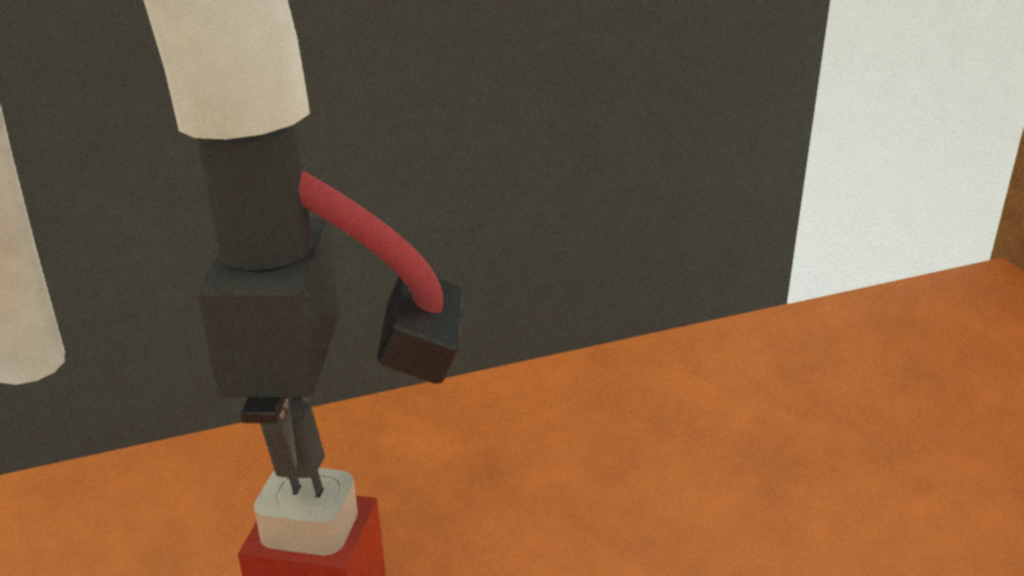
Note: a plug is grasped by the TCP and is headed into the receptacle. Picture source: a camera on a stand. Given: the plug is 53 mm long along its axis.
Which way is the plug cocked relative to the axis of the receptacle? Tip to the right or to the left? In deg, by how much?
right, 6 degrees

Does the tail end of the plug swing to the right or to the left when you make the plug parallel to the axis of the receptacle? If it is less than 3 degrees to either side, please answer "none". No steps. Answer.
right

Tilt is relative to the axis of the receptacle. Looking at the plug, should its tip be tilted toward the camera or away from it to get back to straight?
away

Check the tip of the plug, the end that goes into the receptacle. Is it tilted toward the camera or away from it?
Toward the camera

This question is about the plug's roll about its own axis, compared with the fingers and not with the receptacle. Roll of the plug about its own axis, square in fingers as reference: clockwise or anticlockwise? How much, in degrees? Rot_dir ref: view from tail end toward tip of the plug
clockwise, 9 degrees

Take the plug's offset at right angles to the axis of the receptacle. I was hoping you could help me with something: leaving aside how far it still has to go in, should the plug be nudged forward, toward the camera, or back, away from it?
back

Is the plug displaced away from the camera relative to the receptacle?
No

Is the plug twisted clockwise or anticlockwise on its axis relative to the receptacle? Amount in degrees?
0 degrees

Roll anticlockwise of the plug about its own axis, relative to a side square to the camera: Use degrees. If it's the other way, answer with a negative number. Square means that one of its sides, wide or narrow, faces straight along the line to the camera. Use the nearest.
-31

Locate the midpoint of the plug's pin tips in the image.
(308, 491)

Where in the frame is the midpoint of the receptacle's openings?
(308, 491)

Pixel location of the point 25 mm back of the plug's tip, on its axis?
(297, 453)

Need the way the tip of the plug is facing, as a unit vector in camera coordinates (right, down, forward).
[0.14, 0.88, 0.46]

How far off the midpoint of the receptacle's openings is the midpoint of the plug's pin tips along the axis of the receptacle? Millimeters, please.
1.1 mm

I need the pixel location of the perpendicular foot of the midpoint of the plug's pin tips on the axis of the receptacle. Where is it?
(308, 489)

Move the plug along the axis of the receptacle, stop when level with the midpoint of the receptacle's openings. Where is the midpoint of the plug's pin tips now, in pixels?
(308, 493)

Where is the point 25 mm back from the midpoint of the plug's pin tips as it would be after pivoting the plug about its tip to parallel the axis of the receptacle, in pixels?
(302, 454)
